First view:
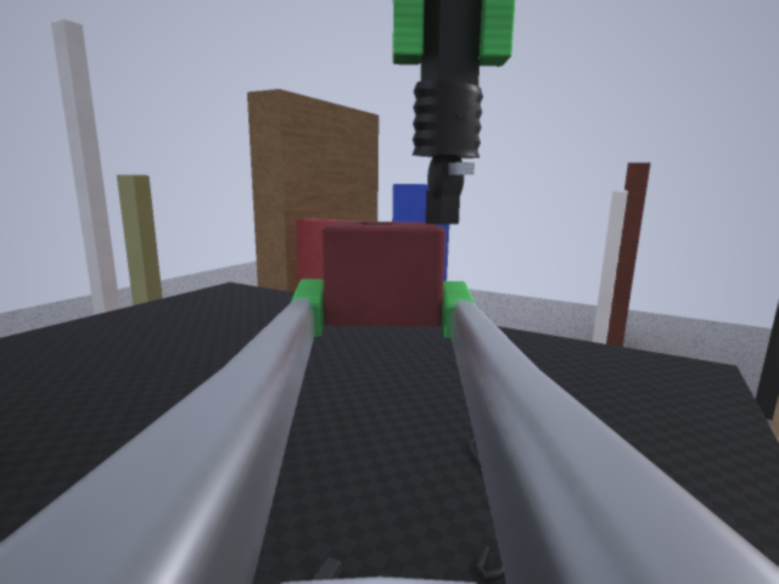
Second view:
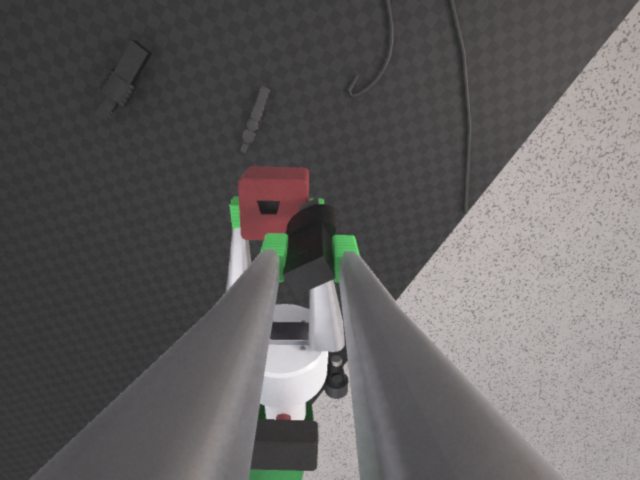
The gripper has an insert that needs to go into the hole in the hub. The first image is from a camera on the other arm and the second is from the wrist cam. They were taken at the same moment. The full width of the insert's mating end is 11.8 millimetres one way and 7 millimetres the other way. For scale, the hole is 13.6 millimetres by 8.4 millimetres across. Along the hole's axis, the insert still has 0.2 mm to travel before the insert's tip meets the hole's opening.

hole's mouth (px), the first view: (376, 223)
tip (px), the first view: (444, 223)
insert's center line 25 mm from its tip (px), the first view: (446, 151)
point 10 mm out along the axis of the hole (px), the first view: (376, 195)
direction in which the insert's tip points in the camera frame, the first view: [-0.01, 0.98, 0.21]
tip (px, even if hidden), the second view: (311, 206)
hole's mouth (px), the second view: (268, 207)
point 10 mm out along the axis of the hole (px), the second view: (266, 213)
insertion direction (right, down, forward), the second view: [-0.01, -0.40, 0.92]
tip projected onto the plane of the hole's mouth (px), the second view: (311, 206)
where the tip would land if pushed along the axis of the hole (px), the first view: (444, 224)
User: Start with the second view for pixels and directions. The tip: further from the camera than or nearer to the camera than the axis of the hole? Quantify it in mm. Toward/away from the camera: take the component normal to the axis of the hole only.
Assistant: 6 mm nearer
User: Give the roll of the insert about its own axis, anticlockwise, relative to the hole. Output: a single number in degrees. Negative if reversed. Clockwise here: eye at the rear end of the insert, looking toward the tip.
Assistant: 29
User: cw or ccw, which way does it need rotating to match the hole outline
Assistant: cw
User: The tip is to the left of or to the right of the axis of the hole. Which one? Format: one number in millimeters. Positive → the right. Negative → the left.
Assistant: 24
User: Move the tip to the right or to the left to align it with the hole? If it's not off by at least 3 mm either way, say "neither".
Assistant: left
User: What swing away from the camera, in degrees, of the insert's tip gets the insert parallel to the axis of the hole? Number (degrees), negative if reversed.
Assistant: 1
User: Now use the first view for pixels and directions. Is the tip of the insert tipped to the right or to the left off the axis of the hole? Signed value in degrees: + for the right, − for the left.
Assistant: 0
